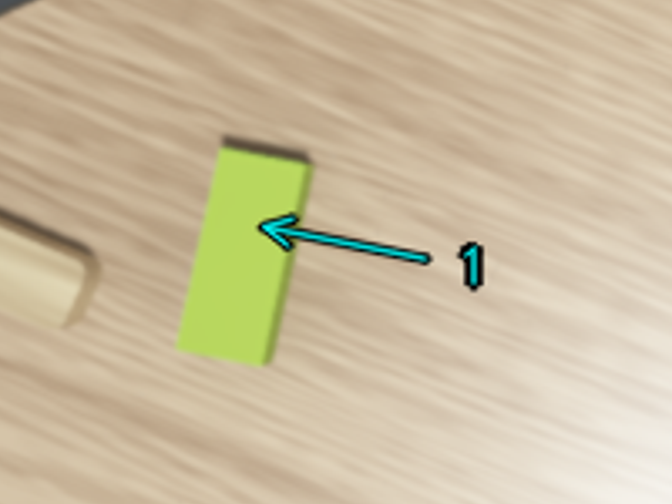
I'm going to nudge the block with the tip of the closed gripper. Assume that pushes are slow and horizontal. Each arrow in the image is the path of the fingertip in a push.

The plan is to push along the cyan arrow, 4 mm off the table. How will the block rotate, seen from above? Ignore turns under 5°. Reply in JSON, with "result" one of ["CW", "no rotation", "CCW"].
{"result": "CCW"}
